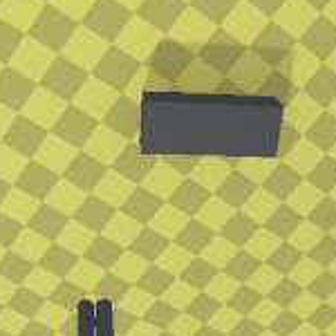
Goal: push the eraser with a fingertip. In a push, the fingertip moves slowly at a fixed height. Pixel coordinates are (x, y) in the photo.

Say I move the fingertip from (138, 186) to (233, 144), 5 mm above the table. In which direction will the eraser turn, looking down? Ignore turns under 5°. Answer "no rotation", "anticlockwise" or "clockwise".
anticlockwise
